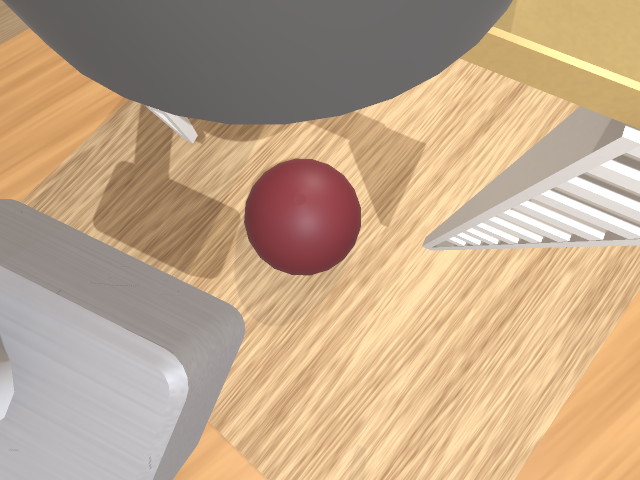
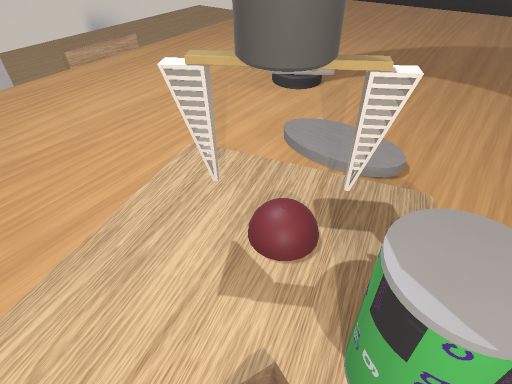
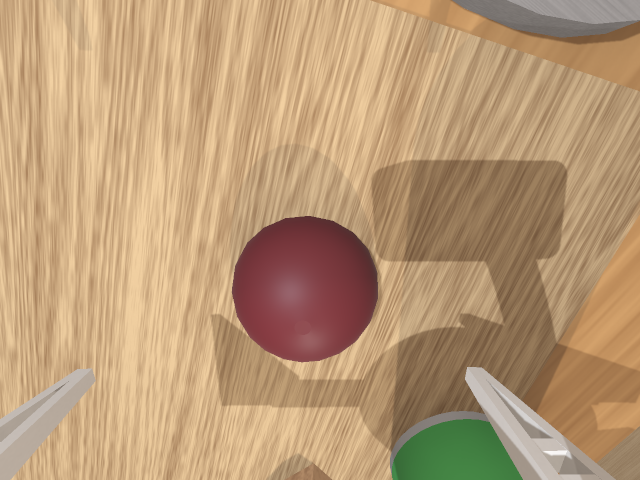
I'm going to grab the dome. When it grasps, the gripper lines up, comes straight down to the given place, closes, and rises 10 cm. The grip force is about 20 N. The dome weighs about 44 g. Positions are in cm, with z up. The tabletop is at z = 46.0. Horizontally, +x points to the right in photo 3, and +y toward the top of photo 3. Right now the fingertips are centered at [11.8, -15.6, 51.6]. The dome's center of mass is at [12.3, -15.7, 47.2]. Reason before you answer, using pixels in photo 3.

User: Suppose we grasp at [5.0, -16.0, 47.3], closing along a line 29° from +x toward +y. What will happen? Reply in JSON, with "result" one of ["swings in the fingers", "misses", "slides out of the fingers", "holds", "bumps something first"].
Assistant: Open fingertips: [43, 356] and [234, 249]
Their height above the table: 1.3 cm
Way in: clear.
Between the pads: nothing. They close 0.4 cm to the side of it.
Answer: {"result": "misses"}
